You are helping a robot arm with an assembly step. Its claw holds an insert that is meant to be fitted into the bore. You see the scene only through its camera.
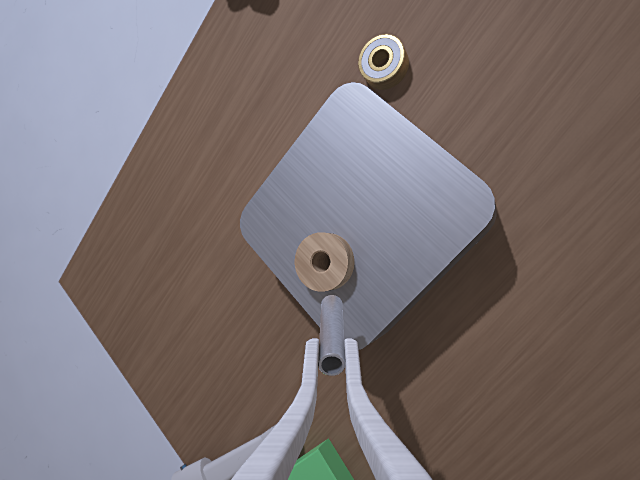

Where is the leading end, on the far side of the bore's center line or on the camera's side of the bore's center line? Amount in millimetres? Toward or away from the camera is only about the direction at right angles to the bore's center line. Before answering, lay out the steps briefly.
Leading end at (331, 304), bore at (320, 261)
Gap along the axis ≈ 8.9 mm
Pushed straight in, it lands at (342, 301)
Its miss has a component of 16.1 px towards the camera
Scale that way ≈ 2.58 px/mm
Offset = 16.1 / 2.58 = 6.2 mm
So: 6.2 mm to the camera's side
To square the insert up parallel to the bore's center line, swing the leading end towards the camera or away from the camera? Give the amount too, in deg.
21° towards
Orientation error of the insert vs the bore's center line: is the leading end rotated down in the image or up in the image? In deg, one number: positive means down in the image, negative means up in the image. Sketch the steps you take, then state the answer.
Leading end at (331, 304)
30 mm back along its center line: (331, 363)
If it were straight, that would be at (283, 317)
The difference has a component of 52.6 px down in the image
At about 4.01 px/mm, that's 52.6 / 4.01 = 13.1 mm
Its tail end leans asin(13.1 / 30) = 26° that way, so its leading end points up in the image
So: -26
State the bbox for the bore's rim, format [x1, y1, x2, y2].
[311, 251, 329, 272]
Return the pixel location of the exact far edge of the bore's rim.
(311, 263)
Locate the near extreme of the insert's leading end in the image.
(341, 301)
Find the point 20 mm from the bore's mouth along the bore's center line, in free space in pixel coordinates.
(292, 262)
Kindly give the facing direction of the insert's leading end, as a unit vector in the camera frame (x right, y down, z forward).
[0.00, -0.34, 0.94]
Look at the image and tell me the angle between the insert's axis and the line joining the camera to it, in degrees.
30
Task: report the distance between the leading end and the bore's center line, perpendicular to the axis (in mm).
16.1
